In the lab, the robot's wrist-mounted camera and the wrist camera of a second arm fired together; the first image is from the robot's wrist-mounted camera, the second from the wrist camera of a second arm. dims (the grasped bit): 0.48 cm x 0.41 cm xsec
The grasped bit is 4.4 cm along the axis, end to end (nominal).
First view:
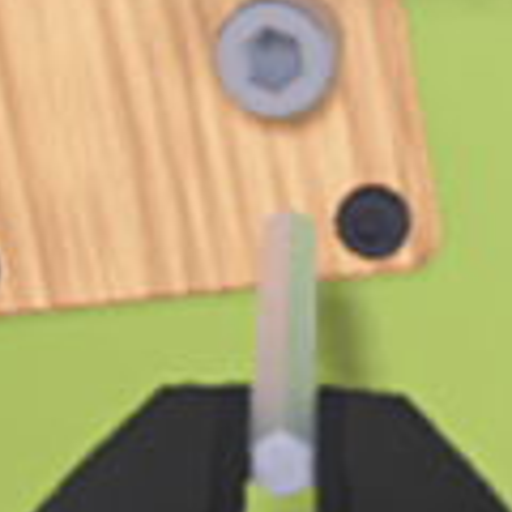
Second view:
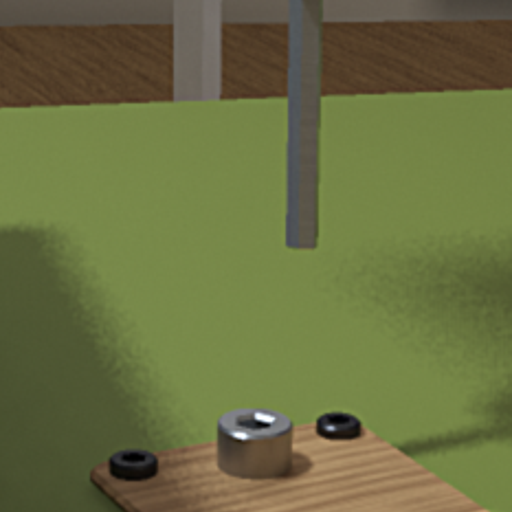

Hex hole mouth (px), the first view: [271, 59]
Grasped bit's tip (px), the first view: [288, 233]
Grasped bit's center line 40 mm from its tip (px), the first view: [281, 443]
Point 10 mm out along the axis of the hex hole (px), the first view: [248, 87]
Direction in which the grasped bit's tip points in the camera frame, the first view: [0.09, -0.33, 0.94]
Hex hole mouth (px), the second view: [255, 421]
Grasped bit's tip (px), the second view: [301, 248]
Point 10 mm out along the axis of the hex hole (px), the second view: [256, 356]
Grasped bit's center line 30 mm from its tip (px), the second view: [305, 28]
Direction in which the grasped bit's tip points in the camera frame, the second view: [-0.06, 0.96, 0.27]
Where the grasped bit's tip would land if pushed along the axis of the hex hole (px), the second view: [296, 400]
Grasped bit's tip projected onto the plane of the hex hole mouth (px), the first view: [339, 156]

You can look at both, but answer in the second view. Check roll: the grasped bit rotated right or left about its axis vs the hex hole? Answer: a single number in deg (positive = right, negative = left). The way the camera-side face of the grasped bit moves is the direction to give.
-12

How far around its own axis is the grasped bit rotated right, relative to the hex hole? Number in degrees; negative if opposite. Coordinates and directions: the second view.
-12

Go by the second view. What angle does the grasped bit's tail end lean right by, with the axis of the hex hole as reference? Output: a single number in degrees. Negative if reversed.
-1

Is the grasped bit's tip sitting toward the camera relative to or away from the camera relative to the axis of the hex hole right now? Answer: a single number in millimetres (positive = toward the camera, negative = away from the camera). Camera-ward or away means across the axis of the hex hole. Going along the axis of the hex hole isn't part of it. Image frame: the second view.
-8.5

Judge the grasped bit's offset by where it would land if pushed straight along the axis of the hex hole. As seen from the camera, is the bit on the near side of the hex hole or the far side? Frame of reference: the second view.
far

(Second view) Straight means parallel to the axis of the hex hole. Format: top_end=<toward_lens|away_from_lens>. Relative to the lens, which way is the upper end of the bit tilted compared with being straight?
top_end=away_from_lens

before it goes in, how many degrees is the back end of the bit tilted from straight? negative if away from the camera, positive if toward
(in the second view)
-11°

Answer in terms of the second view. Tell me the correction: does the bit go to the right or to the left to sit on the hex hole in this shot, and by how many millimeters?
To the left, 5.9 millimeters

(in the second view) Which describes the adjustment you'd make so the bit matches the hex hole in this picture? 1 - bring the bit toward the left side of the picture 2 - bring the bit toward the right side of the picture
1

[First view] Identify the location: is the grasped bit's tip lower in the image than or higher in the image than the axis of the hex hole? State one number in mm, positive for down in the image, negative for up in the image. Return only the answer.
8.2
